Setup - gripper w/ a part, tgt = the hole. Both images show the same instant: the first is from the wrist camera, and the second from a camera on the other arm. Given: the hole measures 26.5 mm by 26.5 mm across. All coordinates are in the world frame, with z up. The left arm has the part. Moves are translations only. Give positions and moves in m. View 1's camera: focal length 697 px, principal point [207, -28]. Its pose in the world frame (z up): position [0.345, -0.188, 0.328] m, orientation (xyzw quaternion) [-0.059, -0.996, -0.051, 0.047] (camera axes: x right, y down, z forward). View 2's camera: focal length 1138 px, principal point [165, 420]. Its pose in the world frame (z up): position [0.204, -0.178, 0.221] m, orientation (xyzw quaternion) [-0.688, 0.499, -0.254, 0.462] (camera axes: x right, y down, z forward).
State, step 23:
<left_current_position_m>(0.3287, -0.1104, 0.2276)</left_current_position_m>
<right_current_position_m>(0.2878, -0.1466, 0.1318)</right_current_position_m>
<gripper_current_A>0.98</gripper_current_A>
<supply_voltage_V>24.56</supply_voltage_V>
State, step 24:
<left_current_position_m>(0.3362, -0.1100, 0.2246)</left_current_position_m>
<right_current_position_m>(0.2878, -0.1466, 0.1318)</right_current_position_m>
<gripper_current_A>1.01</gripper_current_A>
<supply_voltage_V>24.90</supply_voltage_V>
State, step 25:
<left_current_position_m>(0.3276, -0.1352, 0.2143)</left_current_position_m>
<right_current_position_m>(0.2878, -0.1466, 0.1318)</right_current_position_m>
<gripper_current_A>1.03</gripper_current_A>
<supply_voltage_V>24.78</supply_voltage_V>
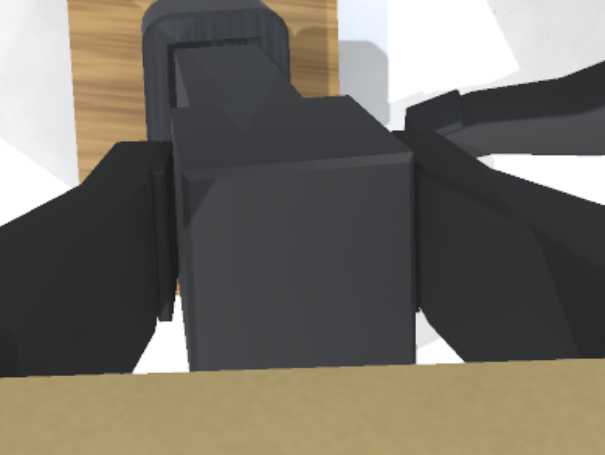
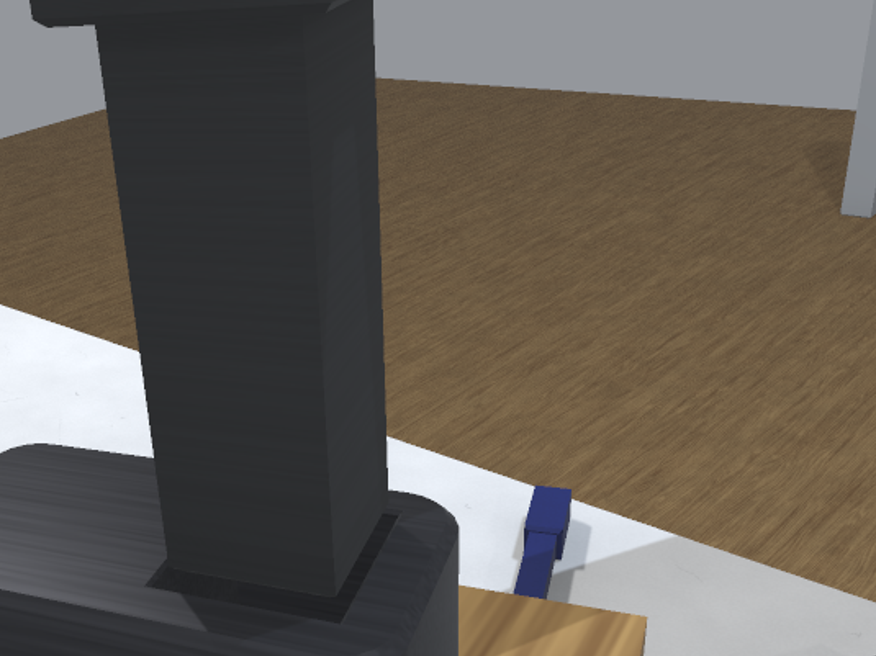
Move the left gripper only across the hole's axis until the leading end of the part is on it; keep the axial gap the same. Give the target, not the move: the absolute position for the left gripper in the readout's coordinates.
(0.3277, -0.1345, 0.2143)

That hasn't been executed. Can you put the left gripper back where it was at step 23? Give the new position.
(0.3287, -0.1104, 0.2276)

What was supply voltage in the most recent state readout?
24.78 V
